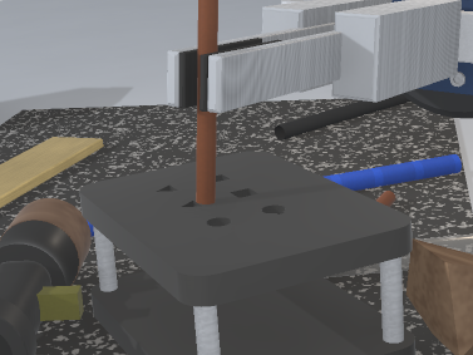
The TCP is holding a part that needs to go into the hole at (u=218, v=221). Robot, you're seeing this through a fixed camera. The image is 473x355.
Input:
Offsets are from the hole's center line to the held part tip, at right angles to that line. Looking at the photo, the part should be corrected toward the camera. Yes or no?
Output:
Yes

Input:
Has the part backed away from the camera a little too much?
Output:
Yes

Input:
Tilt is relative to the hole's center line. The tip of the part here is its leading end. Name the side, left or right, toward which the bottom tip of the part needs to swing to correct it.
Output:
right

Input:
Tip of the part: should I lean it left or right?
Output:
Right.

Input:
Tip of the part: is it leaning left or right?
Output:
Left.

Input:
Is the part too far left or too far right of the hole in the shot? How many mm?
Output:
Left, 2.9 mm

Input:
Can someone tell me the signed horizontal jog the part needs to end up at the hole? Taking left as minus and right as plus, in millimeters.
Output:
+2.9 mm

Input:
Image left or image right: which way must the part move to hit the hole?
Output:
Image right

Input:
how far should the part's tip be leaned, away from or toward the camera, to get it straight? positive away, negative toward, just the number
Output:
+2°
